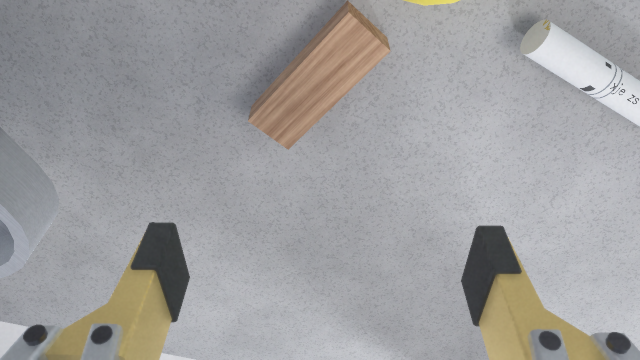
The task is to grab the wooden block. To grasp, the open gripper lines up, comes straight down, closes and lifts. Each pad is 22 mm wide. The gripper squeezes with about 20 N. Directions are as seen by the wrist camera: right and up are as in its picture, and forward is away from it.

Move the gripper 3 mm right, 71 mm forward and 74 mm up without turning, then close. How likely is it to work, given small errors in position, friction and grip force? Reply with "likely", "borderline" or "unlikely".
likely

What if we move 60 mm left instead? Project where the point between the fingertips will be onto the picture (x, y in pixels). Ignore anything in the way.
(126, 252)

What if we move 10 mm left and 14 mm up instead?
(293, 208)

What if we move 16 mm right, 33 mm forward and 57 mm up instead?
(367, 86)

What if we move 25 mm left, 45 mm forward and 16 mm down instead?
(260, 274)
